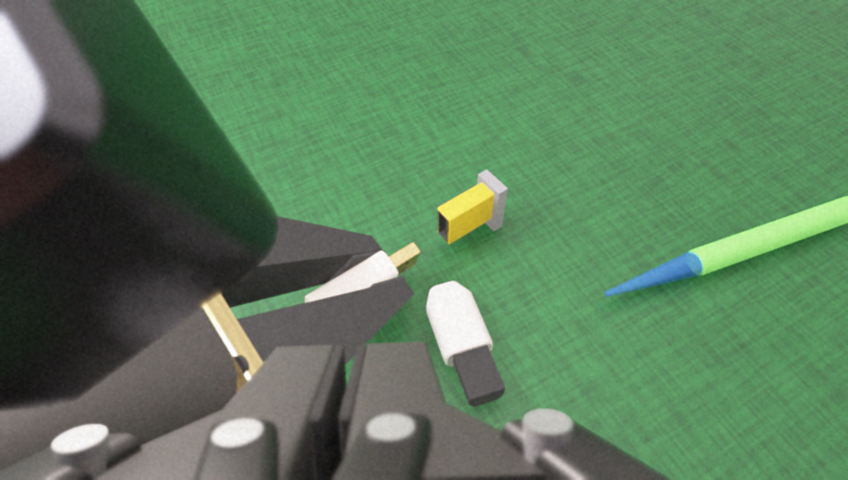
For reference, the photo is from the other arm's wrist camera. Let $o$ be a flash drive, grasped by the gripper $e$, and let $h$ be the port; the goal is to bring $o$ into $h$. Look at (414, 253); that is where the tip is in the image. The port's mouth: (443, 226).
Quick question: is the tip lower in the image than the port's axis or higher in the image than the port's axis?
Lower
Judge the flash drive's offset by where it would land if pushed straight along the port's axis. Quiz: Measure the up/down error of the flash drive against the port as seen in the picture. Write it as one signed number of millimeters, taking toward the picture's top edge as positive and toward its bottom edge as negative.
-3.0 mm
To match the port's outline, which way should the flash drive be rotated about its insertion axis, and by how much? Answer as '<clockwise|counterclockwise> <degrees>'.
counterclockwise 15.4
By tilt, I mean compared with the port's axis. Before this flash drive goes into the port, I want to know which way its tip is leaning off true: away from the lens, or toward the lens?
Away from the lens
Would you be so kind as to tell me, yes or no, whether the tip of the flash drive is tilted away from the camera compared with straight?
Yes
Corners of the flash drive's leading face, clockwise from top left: (413, 241), (420, 251), (415, 264), (408, 255)
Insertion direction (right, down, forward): [0.81, -0.48, 0.34]
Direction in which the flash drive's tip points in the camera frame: [0.79, -0.47, 0.39]
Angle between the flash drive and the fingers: 41.9°
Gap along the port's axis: 15.7 mm
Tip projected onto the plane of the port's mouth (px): (448, 232)
